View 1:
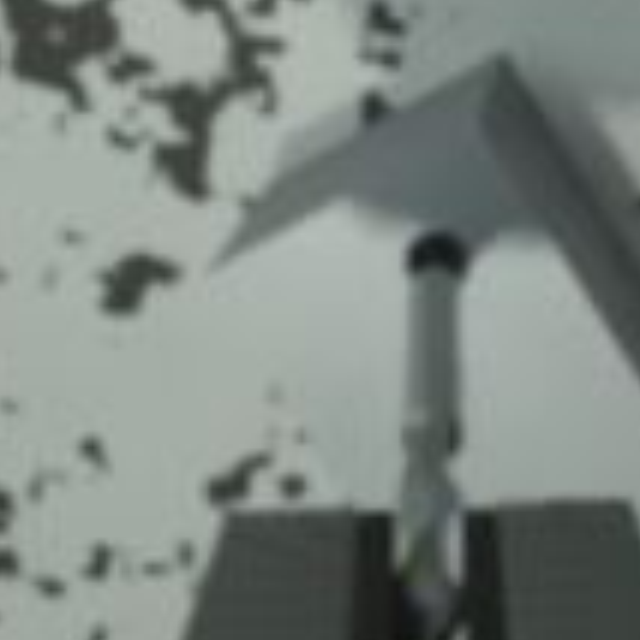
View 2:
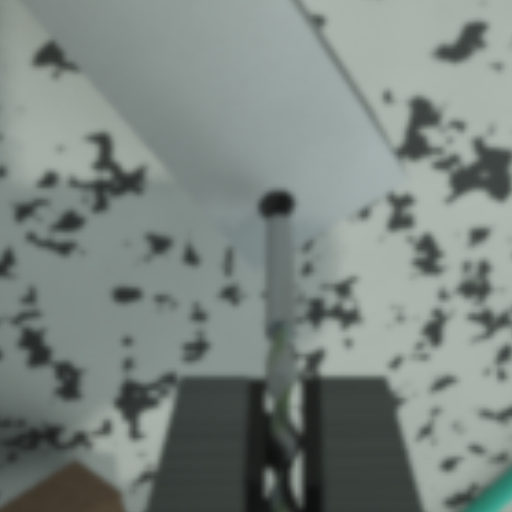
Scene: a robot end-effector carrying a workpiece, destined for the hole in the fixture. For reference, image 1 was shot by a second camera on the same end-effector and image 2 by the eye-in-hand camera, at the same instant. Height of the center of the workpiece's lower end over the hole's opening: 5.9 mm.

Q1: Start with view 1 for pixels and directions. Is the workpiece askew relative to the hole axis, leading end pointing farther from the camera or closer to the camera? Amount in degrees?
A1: farther, 4°
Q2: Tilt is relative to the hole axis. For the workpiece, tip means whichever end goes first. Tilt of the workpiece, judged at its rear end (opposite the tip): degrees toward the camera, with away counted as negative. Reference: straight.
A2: 4°
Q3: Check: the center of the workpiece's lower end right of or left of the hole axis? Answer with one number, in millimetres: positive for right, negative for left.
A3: +0.5
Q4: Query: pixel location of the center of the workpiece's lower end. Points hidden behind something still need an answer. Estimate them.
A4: [433, 289]
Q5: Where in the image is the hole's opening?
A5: [436, 263]
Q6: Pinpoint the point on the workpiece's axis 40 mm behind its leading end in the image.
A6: [432, 545]
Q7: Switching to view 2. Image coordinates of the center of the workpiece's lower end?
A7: [278, 225]
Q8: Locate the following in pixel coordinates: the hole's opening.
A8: [276, 205]
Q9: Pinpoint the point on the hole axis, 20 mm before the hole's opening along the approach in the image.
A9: [297, 275]
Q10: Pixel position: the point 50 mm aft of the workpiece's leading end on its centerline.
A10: [283, 462]
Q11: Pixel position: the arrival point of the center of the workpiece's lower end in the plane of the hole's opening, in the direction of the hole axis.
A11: [273, 206]
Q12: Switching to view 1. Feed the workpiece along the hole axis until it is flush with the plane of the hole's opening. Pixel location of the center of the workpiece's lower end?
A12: [442, 262]
